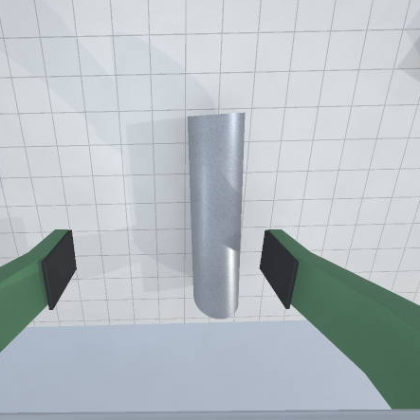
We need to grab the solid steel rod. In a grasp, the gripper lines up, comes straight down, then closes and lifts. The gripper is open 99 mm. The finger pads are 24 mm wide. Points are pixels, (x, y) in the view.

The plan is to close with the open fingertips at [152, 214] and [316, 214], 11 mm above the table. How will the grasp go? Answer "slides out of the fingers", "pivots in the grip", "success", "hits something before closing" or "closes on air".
success
